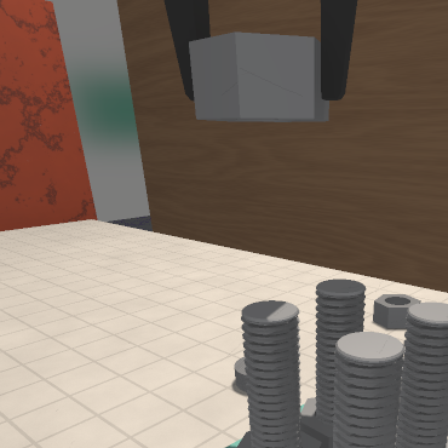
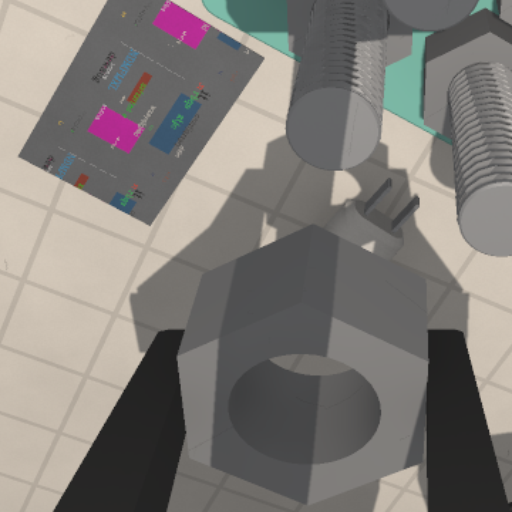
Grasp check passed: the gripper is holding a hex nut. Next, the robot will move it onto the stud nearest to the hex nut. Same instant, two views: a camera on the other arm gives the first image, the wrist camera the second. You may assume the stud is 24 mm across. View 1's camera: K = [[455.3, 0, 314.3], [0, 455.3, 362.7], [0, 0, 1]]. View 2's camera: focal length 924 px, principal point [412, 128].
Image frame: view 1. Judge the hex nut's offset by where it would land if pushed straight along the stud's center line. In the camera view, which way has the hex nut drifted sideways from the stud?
To the right

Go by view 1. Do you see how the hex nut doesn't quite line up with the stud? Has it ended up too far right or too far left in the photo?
It's ended up too far right.

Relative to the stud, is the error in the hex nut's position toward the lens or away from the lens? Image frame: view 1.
Toward the lens
